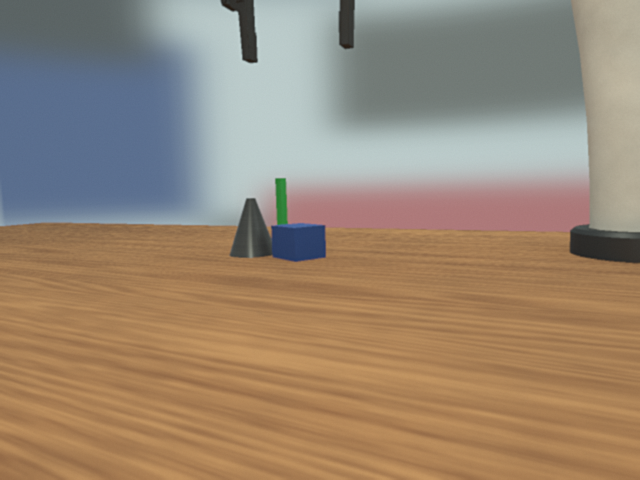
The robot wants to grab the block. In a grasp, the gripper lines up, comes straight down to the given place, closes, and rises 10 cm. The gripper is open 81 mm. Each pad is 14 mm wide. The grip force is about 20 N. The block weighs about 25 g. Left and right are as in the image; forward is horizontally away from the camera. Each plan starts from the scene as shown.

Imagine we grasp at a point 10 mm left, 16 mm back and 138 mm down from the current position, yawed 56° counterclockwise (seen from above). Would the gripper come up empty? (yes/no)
yes

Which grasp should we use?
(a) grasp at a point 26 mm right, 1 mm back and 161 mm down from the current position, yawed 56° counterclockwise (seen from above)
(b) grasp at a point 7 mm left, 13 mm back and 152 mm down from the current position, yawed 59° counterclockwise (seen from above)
(b)

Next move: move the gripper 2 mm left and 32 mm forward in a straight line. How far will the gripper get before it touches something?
All the way

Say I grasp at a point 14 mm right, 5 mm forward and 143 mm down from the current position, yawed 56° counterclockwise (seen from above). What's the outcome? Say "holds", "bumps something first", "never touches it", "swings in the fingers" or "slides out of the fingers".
bumps something first
